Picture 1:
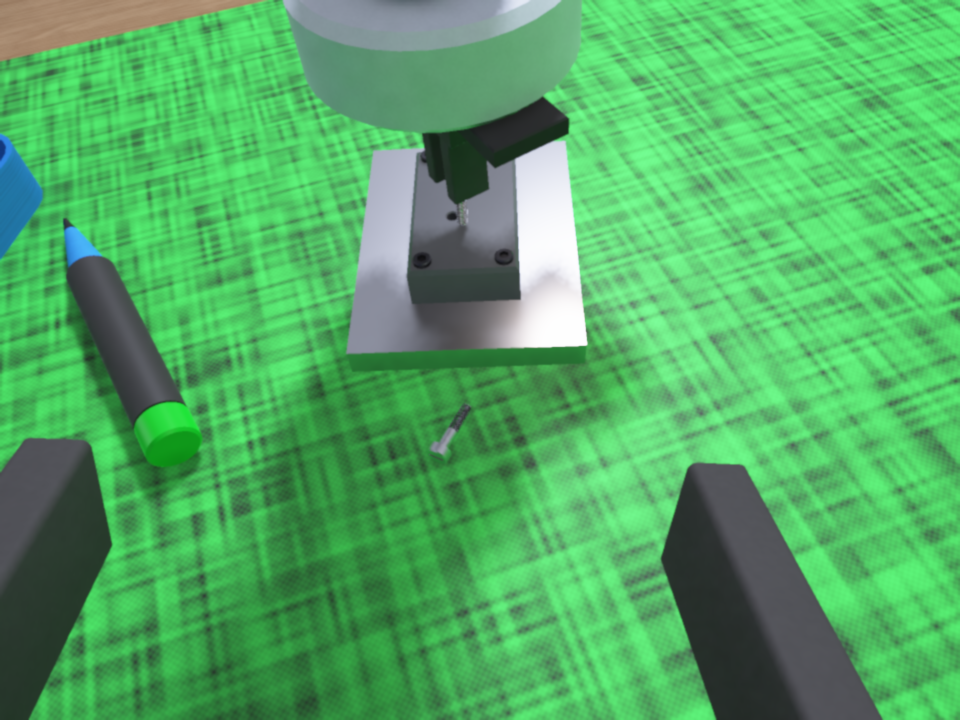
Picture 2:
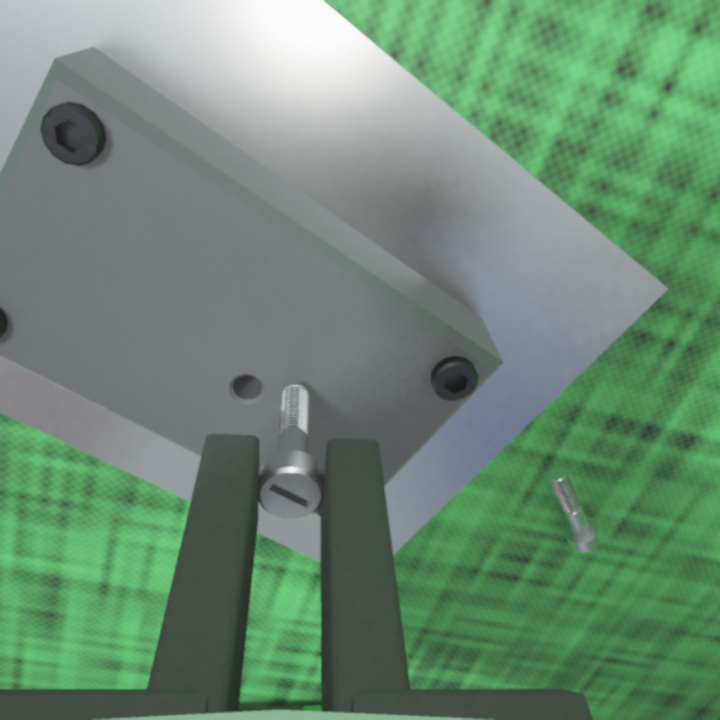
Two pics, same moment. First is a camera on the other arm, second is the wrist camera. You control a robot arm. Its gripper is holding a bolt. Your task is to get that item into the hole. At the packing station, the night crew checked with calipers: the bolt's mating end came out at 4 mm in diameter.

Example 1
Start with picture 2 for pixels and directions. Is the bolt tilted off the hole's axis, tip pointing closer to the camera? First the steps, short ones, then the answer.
If it were straight, the bolt would be seen about 34° from end-on
It's seen about 31° from end-on
Its tail end leans 34 - 31 = 3° closer to the camera, so its tip points farther from the camera
So: no
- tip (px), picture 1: (462, 222)
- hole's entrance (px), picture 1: (452, 215)
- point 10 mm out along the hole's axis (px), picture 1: (449, 195)
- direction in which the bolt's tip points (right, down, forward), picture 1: [0.03, 0.62, 0.78]
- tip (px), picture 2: (295, 395)
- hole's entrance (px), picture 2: (247, 389)
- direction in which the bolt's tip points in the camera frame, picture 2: [-0.06, -0.47, 0.88]
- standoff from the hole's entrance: 1.8 mm
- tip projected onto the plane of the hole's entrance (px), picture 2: (295, 388)
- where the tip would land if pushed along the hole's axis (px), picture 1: (463, 226)
